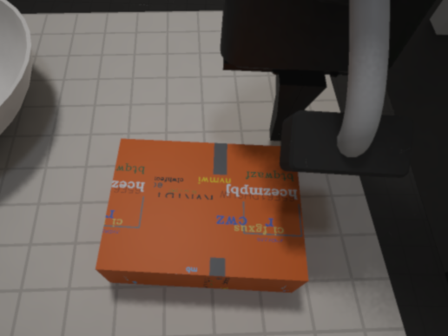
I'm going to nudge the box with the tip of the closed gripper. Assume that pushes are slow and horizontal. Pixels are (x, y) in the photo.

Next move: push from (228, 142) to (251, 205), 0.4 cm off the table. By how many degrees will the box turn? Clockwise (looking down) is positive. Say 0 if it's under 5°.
25
